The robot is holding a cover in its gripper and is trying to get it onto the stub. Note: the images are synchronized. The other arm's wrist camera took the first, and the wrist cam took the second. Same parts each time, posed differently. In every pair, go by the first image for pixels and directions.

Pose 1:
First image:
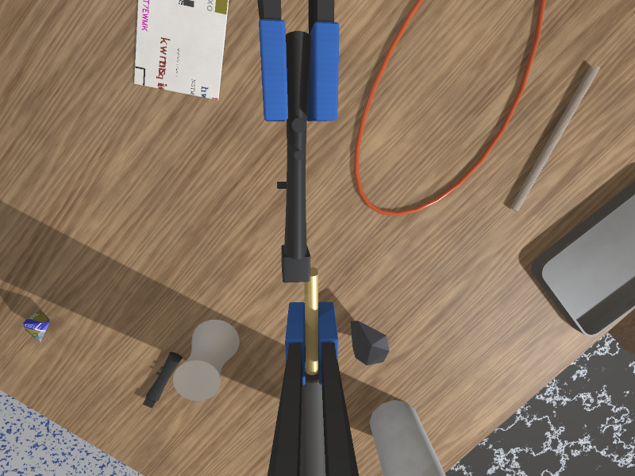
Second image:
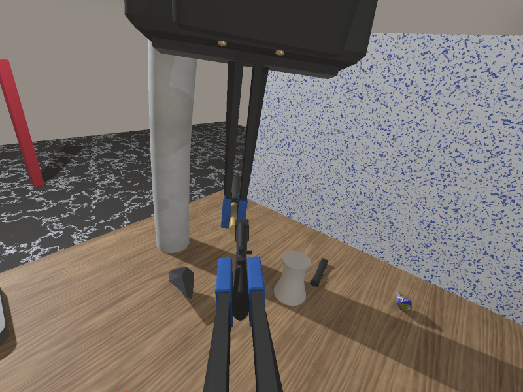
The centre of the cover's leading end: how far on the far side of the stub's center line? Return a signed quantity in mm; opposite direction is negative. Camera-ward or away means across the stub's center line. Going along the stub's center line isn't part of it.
-3.1
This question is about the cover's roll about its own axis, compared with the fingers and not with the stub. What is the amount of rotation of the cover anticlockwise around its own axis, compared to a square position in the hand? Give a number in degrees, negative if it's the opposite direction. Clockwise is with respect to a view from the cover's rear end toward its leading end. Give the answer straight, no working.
0
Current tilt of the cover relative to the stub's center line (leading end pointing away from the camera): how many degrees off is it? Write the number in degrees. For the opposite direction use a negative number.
-1
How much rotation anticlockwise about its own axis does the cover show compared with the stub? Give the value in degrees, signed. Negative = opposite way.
7
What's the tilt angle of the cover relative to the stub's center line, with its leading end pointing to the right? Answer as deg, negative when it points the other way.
-2
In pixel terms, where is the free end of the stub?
(311, 271)
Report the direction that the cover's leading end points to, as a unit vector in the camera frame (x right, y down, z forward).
[-0.03, 0.95, 0.32]

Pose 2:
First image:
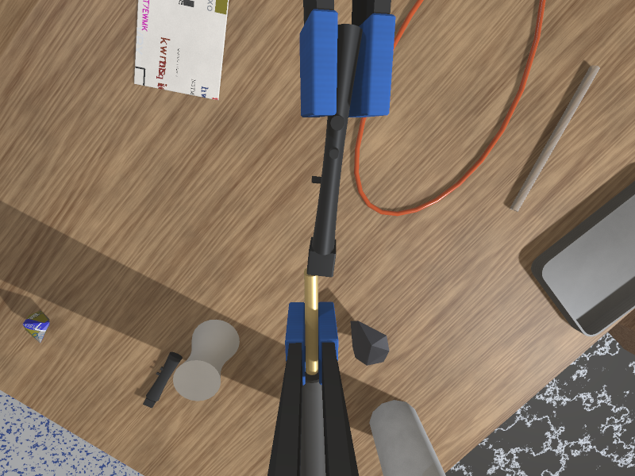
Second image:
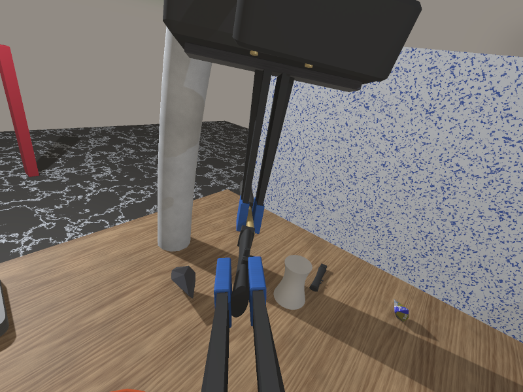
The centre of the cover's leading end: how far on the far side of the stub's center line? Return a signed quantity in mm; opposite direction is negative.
-0.8
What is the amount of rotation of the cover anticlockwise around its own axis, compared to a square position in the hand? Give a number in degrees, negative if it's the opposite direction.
-14
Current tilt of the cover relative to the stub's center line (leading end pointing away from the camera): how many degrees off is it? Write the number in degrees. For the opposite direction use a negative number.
5
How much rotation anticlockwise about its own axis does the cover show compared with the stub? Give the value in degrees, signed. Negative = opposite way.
-4
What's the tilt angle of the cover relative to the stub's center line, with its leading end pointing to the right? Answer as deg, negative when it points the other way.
-6
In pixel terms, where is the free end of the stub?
(311, 271)
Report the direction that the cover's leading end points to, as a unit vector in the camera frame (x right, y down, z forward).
[-0.10, 0.91, 0.41]

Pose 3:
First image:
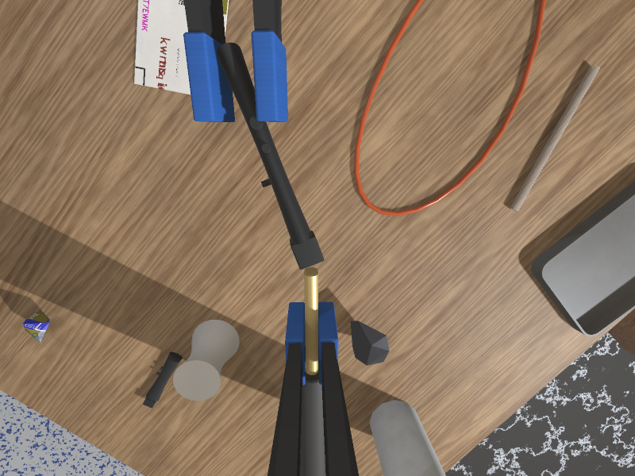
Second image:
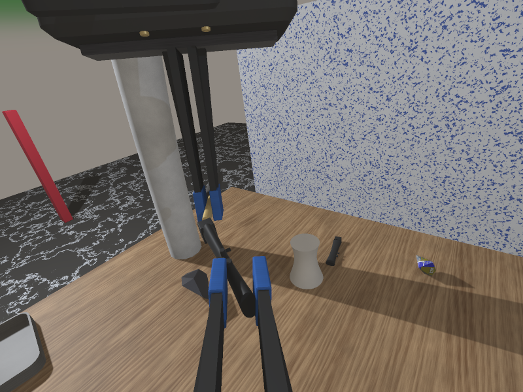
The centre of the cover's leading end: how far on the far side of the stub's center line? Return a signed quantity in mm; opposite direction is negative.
1.9
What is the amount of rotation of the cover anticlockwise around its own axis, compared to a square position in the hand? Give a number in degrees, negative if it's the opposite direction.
11
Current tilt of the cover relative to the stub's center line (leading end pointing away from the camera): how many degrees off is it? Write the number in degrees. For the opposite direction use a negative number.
-5
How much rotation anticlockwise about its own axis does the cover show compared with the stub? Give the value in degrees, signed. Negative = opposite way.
6
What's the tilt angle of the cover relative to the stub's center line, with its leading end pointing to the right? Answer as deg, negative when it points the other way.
20
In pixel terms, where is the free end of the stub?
(311, 271)
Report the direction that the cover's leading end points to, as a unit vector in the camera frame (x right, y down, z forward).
[0.35, 0.91, 0.23]
